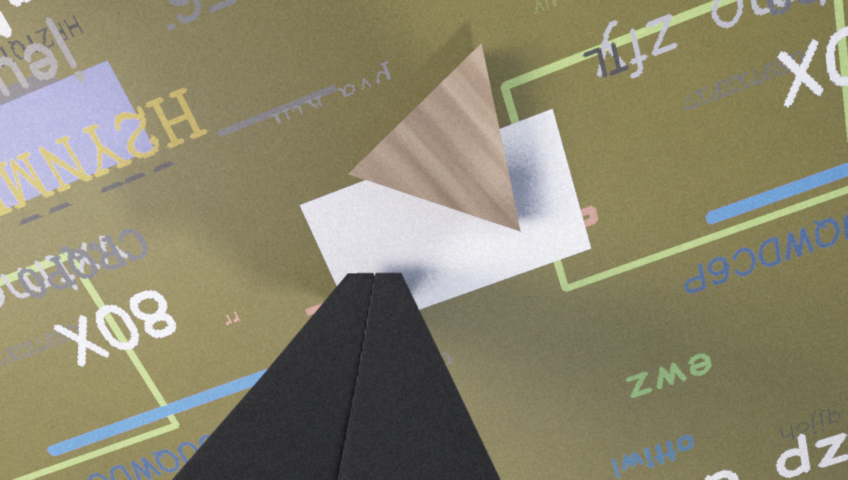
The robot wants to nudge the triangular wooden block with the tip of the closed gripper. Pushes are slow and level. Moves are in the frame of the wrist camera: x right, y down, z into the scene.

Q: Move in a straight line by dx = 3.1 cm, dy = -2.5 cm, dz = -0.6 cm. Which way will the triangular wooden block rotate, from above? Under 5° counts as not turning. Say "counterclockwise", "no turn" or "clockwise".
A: counterclockwise

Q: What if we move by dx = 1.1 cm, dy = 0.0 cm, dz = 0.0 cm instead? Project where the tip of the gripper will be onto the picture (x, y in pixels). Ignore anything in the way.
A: [415, 294]
